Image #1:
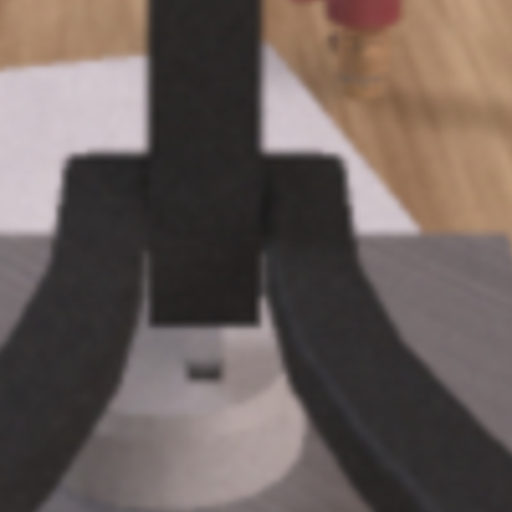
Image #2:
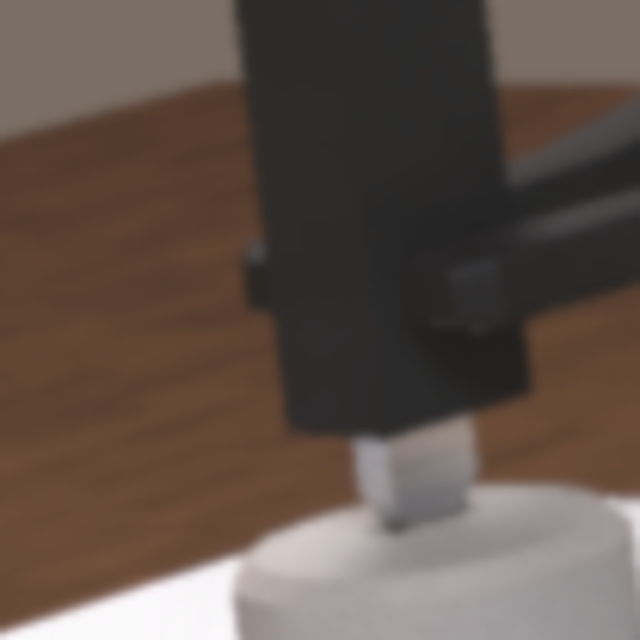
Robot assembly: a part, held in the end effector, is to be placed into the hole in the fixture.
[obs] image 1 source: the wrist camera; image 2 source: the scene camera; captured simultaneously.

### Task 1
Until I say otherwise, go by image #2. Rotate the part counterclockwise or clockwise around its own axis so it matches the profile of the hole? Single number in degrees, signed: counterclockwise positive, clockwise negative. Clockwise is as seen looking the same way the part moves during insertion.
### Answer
0

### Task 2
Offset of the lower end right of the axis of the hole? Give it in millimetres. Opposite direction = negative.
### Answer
0

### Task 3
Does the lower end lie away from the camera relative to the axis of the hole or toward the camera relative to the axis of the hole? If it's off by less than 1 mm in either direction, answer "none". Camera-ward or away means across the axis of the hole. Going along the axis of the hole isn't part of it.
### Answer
none
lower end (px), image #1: [204, 356]
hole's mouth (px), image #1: [204, 357]
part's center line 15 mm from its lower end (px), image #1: [204, 177]
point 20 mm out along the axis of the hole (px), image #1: [204, 117]
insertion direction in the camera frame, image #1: [0.00, 0.92, 0.40]
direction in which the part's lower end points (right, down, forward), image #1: [0.00, 0.92, 0.40]
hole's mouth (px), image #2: [423, 517]
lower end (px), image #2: [423, 515]
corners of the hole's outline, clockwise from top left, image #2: [362, 530], [449, 501], [484, 504], [397, 534]
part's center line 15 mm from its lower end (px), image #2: [391, 259]
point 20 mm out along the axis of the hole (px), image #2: [381, 176]
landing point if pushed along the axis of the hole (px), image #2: [423, 517]
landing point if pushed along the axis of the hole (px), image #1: [204, 357]
